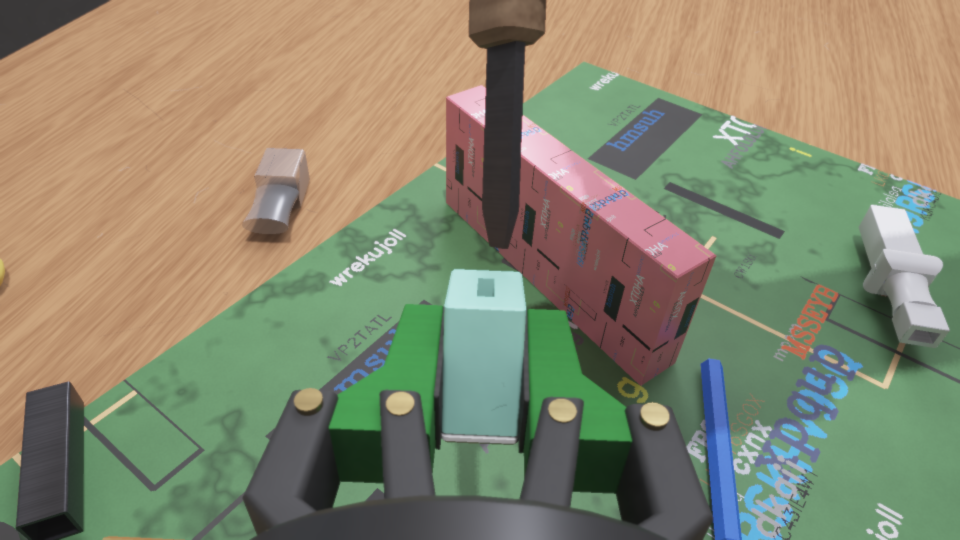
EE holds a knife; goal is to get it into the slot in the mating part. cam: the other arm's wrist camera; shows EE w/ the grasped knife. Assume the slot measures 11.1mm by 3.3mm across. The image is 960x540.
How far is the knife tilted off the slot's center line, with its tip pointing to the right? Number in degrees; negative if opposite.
1
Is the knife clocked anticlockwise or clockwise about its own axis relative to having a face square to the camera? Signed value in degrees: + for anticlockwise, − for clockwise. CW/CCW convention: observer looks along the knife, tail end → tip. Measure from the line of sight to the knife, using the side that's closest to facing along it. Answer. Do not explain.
35
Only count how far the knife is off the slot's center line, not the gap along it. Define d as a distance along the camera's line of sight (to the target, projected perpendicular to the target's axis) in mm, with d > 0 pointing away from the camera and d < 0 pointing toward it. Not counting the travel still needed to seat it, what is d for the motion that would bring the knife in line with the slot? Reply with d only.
-13
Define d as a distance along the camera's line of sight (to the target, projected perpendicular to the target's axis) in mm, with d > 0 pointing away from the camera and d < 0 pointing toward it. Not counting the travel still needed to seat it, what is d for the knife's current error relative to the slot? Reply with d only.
13
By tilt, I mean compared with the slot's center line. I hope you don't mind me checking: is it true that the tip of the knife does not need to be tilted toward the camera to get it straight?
Yes
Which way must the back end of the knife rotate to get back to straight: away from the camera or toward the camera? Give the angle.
Toward the camera, 9°
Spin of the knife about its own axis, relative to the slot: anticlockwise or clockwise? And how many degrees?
anticlockwise, 34°
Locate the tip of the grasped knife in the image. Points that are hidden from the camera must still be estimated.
(498, 247)
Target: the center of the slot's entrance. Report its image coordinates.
(486, 287)
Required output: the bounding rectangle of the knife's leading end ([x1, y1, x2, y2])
[489, 246, 508, 249]
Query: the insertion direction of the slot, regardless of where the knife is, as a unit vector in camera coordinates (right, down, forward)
[-0.04, 0.95, 0.29]
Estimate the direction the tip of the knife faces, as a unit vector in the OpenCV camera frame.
[-0.03, 0.99, 0.14]
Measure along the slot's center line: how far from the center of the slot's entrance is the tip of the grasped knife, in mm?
4 mm
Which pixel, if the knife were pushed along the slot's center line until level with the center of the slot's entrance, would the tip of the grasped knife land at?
(497, 267)
